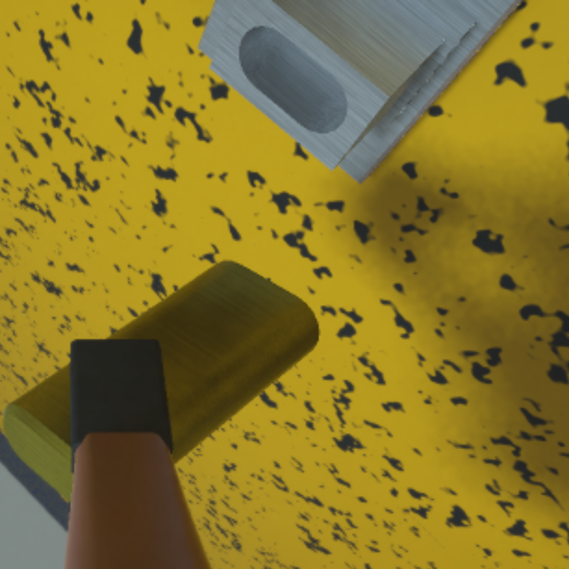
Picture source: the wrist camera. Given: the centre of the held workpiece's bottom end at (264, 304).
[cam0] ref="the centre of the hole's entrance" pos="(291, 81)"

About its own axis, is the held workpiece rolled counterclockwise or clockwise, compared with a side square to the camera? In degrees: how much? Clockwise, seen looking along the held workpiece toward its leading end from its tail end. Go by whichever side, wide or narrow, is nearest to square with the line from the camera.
29 deg counterclockwise
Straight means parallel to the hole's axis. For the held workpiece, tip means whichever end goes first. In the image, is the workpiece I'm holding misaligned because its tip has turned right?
Yes
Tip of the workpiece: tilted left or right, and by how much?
Right by 9°
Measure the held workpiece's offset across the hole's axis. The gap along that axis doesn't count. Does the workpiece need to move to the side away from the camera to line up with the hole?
No
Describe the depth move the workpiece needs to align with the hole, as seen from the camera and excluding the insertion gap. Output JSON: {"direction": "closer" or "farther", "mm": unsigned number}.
{"direction": "closer", "mm": 0.9}
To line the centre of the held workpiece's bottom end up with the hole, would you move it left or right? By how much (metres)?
0.0247 m left
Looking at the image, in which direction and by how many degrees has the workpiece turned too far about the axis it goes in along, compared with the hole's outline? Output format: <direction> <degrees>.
counterclockwise 22
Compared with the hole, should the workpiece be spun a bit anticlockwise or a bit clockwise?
clockwise
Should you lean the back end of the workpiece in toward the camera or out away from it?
away
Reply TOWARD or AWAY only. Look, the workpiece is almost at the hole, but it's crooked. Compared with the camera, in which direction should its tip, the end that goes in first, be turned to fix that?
TOWARD
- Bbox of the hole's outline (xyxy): [239, 26, 347, 132]
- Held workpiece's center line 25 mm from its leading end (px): (170, 375)
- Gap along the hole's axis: 0.0363 m
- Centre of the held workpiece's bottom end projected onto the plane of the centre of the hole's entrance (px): (382, 177)
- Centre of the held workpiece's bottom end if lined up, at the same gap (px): (166, 203)
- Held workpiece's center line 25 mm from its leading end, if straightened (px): (174, 402)
